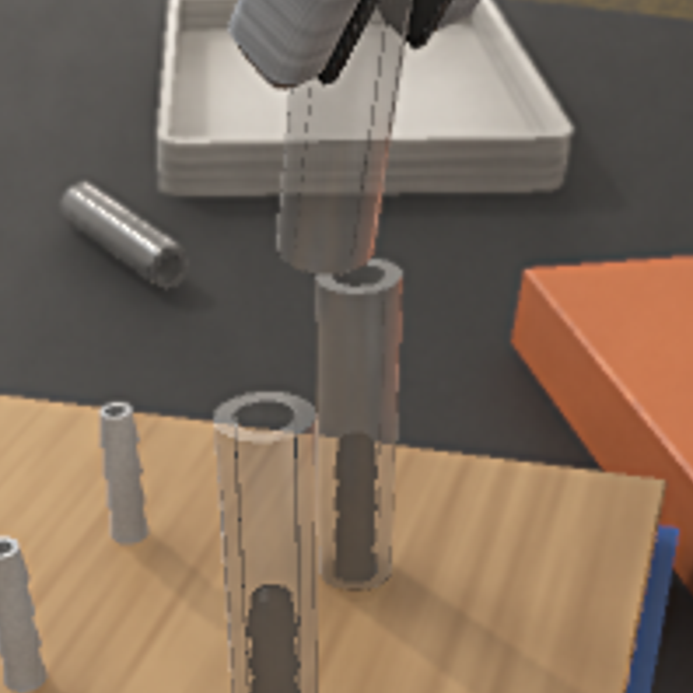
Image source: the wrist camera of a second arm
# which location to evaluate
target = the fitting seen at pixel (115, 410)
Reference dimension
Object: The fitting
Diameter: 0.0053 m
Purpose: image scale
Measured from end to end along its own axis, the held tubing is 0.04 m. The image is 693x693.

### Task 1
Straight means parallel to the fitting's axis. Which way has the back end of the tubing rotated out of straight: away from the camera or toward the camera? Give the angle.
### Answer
Toward the camera, 12°

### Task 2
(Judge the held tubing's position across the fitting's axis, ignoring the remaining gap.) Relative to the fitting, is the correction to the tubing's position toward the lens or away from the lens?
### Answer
Away from the lens

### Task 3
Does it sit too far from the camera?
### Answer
No.

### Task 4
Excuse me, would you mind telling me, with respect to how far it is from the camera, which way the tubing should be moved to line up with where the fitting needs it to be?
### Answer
Farther from the camera

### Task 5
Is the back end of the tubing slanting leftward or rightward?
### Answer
It slants rightward.

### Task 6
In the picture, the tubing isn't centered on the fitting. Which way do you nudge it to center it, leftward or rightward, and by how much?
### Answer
Leftward, 24 mm

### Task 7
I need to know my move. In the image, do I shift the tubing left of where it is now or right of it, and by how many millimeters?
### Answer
Left of it, 24 mm
